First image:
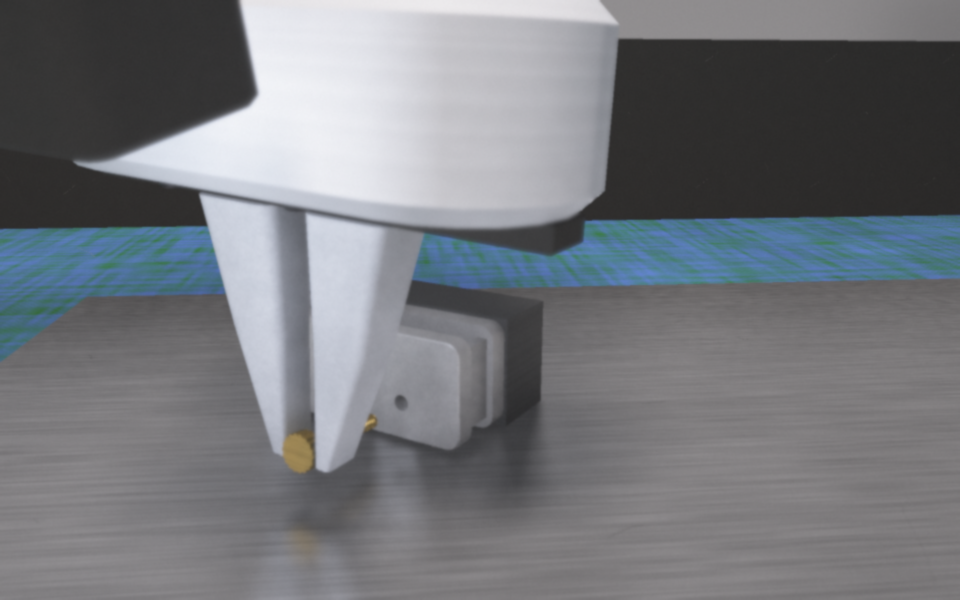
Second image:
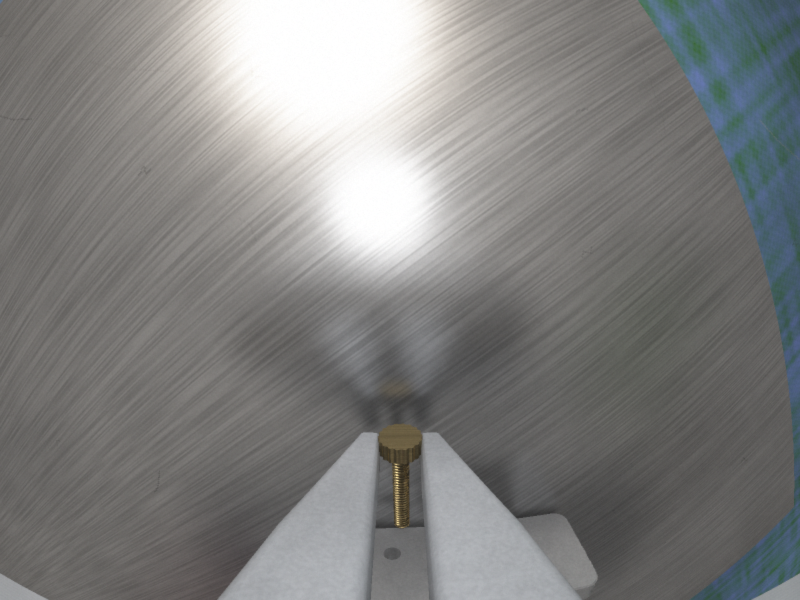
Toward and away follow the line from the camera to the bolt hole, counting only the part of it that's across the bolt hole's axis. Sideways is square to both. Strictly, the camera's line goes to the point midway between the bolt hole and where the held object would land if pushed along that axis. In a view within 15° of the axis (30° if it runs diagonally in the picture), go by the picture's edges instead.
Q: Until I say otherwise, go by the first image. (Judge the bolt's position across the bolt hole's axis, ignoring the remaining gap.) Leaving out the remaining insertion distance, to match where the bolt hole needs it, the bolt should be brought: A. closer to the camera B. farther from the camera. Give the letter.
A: A

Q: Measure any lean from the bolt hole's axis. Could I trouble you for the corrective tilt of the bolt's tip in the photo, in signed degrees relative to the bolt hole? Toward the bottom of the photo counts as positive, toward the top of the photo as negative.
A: -4°

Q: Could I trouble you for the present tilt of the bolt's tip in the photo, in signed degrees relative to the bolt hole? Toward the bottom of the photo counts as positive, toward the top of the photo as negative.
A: +4°

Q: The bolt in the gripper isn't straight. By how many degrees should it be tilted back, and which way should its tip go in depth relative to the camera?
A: 4°, tip toward the camera
